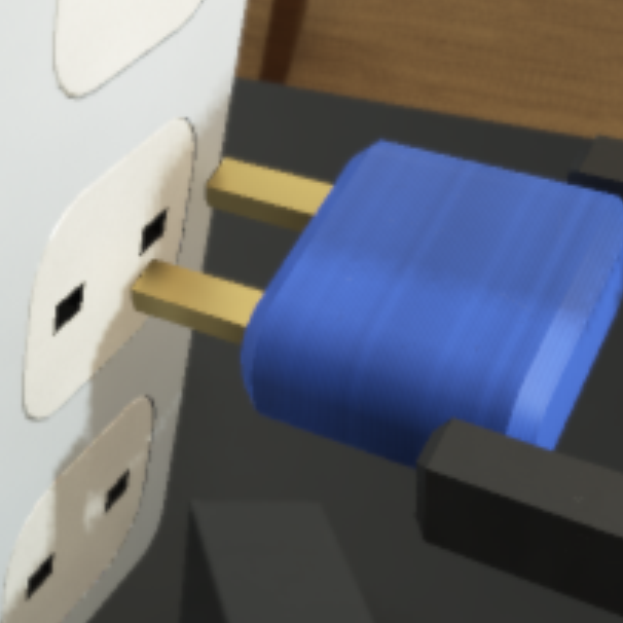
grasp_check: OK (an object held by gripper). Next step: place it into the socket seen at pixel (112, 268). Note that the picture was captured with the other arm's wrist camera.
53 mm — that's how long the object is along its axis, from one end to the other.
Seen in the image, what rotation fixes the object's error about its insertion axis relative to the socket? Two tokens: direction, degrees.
clockwise 15

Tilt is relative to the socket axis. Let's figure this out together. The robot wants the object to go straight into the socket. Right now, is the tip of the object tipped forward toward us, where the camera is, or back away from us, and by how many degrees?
Back away from us, 3 degrees.

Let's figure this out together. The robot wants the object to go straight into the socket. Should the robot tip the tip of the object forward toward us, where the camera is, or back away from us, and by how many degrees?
Forward toward us, 3 degrees.

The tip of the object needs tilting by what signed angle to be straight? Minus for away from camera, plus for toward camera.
+3°

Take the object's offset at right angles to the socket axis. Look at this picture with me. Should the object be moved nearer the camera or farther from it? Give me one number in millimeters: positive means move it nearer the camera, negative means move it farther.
+15.9 mm

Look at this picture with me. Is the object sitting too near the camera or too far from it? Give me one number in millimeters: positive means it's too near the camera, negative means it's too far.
-15.9 mm

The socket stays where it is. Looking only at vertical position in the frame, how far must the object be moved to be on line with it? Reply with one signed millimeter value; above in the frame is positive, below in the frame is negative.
-7.9 mm

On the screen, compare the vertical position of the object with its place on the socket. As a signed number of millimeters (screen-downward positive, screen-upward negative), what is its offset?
-7.9 mm

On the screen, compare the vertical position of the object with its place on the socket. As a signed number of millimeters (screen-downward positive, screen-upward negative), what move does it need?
+7.9 mm

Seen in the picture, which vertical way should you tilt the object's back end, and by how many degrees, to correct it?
Down, 5°

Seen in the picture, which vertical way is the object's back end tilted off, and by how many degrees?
Up, 5°
